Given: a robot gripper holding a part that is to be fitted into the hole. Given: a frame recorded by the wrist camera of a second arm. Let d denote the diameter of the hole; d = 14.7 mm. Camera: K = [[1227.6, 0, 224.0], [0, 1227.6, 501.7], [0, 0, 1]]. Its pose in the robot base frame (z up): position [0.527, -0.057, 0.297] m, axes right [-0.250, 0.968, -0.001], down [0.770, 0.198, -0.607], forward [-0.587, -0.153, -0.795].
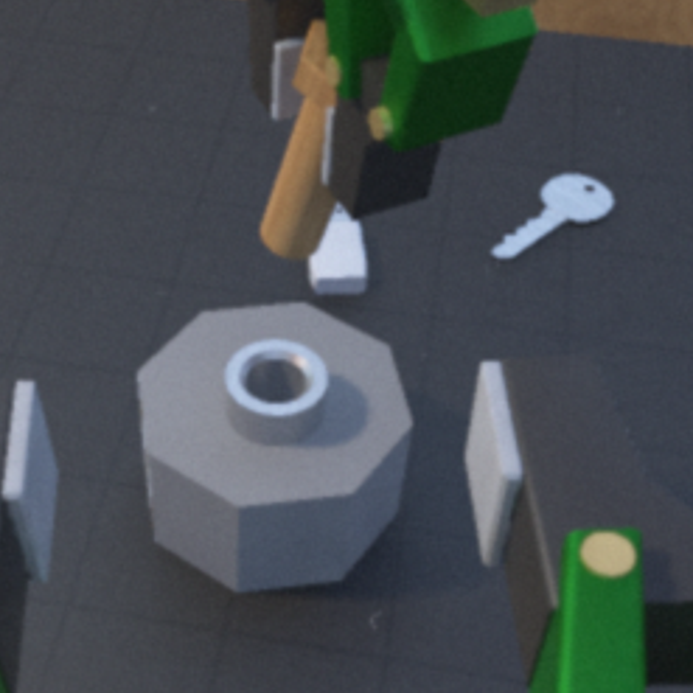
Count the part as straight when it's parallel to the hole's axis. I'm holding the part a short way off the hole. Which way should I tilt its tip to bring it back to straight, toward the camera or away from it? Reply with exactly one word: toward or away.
toward
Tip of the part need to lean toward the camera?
Yes
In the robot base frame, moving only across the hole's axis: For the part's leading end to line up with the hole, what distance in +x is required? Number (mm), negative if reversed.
-0.5
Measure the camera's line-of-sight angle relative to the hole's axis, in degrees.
43.3°
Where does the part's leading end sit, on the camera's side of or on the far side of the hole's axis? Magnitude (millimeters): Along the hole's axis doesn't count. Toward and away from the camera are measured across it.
Camera's side, 0.8 mm
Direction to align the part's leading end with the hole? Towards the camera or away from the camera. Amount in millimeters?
Away, 0.8 mm
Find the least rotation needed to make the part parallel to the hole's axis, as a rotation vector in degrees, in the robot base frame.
[14, -4, 0]
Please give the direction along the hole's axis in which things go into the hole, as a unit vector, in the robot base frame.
[0.00, 0.00, -1.00]
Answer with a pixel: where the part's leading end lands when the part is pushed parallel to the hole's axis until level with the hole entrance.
(281, 379)
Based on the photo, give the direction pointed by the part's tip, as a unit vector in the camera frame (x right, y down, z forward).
[-0.21, 0.49, 0.84]
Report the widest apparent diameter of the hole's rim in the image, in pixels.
62 px
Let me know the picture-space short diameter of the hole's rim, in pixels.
45 px
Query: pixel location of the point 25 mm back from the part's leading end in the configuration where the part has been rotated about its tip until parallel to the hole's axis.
(294, 139)
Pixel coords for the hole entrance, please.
(276, 376)
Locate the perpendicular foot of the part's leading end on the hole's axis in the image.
(282, 237)
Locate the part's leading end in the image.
(289, 240)
